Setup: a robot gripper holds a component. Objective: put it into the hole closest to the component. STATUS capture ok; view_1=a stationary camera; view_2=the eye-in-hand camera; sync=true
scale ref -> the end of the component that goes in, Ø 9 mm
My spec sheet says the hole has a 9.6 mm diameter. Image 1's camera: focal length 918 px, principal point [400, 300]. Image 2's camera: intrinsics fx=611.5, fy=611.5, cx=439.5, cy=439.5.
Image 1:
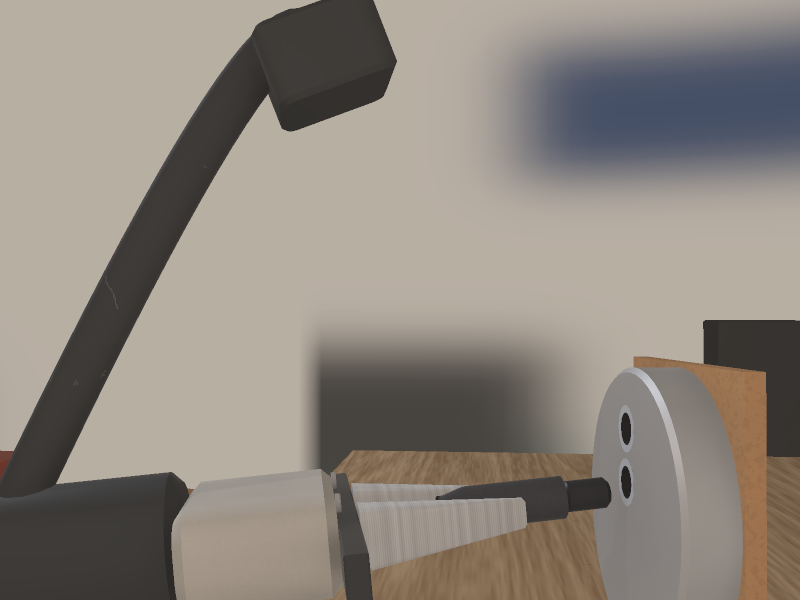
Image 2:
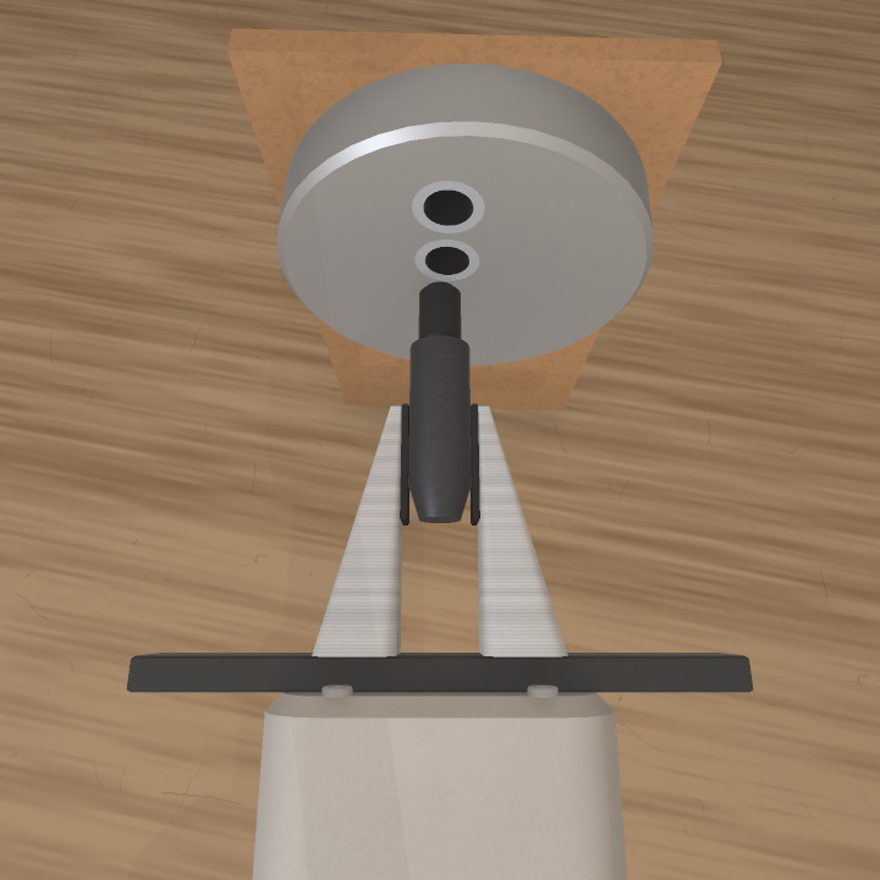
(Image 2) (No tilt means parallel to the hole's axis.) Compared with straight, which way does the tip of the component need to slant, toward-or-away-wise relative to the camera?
Away from the camera

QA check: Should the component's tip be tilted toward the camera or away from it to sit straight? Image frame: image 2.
The tip should be tilted 5° away from the camera.

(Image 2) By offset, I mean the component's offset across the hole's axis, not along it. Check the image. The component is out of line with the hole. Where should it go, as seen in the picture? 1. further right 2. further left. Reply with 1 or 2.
1

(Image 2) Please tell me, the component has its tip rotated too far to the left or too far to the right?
Too far to the left.

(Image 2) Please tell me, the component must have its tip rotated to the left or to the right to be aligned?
To the right.

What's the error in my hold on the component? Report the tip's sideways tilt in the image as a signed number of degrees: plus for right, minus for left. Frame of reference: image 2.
-2°

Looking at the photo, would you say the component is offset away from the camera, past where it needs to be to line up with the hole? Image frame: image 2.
Yes
